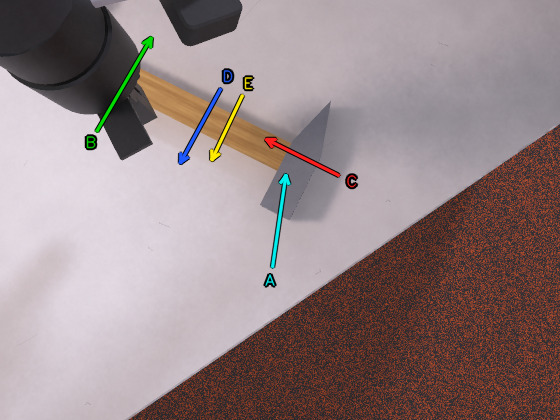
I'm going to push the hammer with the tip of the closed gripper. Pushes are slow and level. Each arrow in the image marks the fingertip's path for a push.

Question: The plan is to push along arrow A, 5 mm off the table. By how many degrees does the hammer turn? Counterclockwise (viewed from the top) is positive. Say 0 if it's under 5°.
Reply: 0

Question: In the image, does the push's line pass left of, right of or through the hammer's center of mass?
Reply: Through it

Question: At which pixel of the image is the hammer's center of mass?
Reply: (286, 162)

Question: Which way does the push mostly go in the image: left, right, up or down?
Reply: up

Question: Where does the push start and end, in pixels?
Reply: From (272, 266) to (285, 175)
